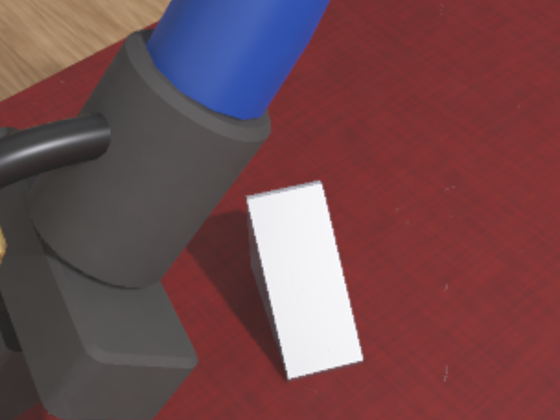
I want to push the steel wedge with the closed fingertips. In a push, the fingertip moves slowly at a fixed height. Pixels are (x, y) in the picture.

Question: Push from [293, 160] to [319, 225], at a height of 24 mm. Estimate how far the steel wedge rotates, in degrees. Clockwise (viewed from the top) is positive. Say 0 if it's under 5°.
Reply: 17
